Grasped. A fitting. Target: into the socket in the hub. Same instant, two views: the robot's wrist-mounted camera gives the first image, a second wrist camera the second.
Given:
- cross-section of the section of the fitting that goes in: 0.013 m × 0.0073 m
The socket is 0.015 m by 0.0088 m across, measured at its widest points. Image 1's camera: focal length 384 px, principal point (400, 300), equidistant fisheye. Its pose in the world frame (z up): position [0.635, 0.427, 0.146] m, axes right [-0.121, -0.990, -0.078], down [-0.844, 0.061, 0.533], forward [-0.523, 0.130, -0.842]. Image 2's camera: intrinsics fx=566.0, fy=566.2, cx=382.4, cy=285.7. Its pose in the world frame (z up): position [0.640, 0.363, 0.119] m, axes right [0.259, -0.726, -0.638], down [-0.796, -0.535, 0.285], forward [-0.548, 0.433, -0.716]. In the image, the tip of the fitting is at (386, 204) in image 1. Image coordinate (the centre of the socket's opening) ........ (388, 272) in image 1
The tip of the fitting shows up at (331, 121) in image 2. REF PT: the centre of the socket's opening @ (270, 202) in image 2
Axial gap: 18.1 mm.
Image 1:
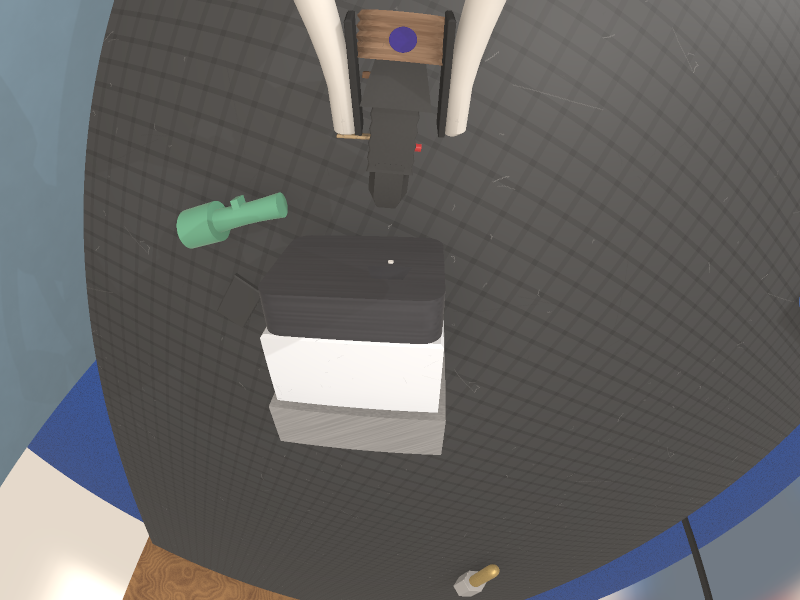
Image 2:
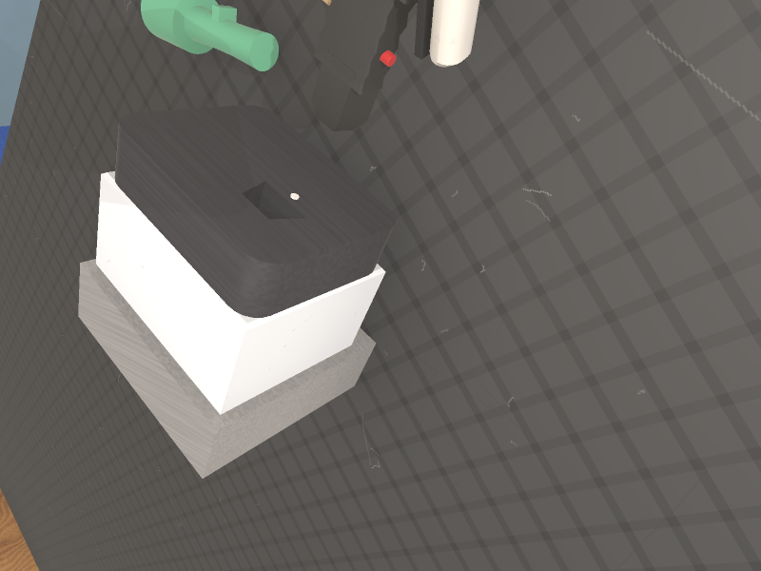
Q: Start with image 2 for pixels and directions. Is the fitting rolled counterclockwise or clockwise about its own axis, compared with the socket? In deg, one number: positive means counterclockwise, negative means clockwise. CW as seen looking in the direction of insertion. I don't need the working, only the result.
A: +4
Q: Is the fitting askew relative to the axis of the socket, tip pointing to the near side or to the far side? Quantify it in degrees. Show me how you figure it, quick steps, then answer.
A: If it were straight, the fitting would be seen about 67° from end-on
It's seen about 57° from end-on
Its rear end leans 67 - 57 = 10° to the near side, so its tip points to the far side
So: 10 deg to the far side
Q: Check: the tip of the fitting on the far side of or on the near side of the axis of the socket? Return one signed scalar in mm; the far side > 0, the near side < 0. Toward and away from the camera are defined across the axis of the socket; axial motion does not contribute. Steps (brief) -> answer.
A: Image 2: tip at (331, 121), socket at (270, 202)
Image 1: tip at (386, 204), socket at (388, 272)
Let g be the gap along the axis, d the offset away from image 2's camera, and s the offset to the right in image 2
s ≈ 7.6 mm
In image 2 it looks 21.4 mm out along the axis: 0.84 g + 0.54 d - 0.02 s = 21.4
In image 1 it looks -0.4 mm across the axis (right is positive): -0.57 d + 0.82 s = -0.4
Solving: g = 18.2 mm, d = 11.6 mm
So: +11.6
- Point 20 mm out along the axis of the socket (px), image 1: (387, 213)
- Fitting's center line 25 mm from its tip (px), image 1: (393, 132)
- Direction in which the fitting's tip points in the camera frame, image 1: [-0.10, 0.77, 0.64]
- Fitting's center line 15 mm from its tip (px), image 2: (351, 61)
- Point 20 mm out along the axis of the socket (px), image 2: (292, 122)
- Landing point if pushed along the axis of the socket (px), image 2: (309, 187)
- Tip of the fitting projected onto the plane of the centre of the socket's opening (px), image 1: (387, 253)
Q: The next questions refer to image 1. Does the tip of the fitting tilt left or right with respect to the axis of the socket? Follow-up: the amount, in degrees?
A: 5 deg left
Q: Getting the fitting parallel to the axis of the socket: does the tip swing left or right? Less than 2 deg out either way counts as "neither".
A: Right
